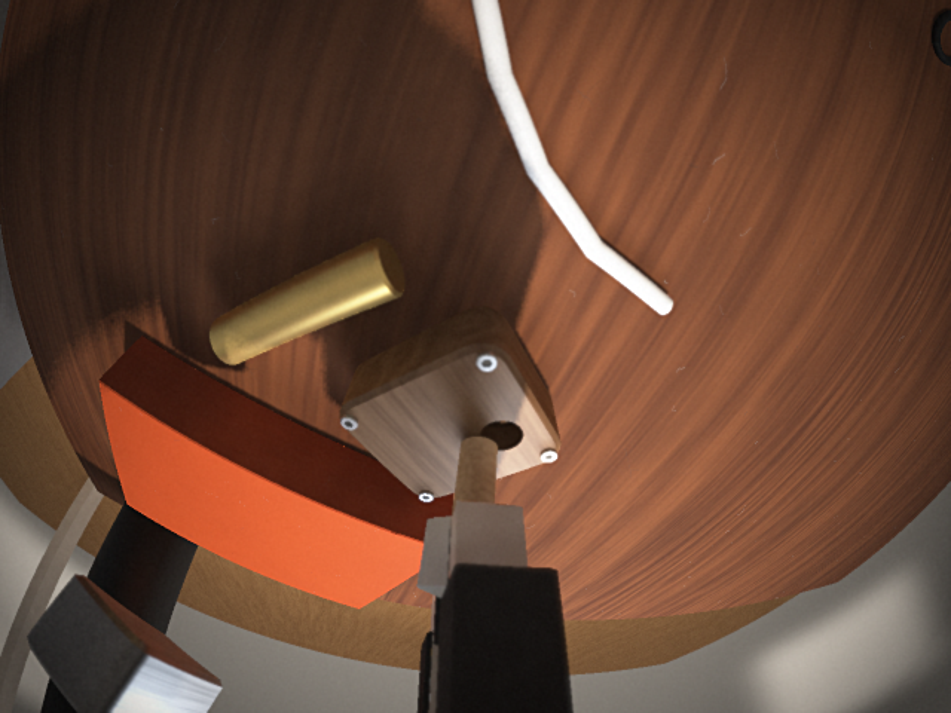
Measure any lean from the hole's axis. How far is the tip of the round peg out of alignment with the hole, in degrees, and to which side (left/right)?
5 degrees, right

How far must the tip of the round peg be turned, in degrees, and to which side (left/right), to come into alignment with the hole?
5 degrees, left

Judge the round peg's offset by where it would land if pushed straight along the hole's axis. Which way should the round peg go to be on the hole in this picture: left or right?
right

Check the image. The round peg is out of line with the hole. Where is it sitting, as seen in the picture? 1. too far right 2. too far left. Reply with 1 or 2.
2

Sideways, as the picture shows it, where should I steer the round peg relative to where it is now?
Further right

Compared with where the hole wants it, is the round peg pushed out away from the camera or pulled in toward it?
Pushed out

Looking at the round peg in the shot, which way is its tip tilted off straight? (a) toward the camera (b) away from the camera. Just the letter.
a

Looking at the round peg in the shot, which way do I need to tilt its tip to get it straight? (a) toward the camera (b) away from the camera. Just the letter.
b
